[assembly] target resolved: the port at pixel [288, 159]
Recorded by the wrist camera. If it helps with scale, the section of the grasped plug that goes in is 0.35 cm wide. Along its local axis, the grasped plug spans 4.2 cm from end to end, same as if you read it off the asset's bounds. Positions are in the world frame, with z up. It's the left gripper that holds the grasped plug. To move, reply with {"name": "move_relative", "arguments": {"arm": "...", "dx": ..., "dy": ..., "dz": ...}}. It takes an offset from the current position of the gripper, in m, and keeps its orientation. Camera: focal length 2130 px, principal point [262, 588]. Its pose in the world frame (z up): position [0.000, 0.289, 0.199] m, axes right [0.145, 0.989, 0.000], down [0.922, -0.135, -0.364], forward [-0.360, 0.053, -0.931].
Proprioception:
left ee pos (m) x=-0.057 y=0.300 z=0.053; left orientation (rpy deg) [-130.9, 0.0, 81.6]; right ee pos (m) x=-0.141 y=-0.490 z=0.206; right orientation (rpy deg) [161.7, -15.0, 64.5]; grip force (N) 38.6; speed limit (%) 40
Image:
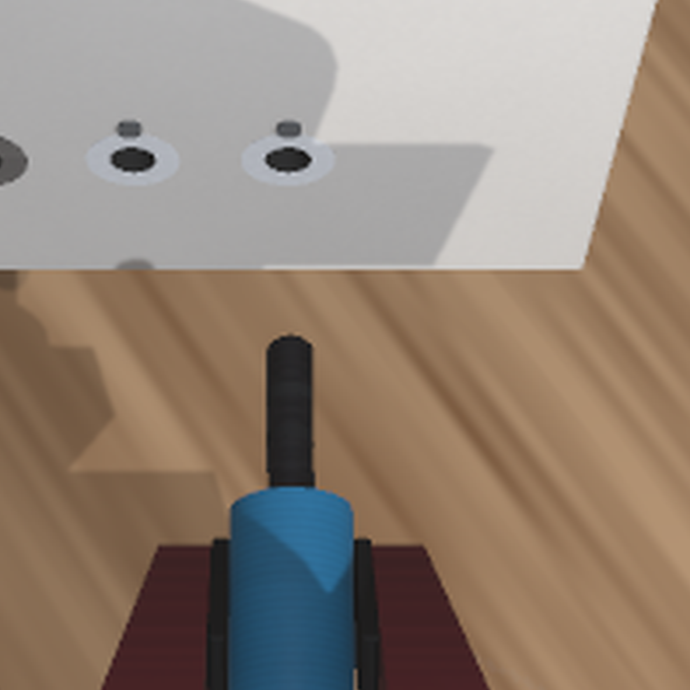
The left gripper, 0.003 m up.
{"name": "move_relative", "arguments": {"arm": "left", "dx": 0.000, "dy": 0.000, "dz": 0.003}}
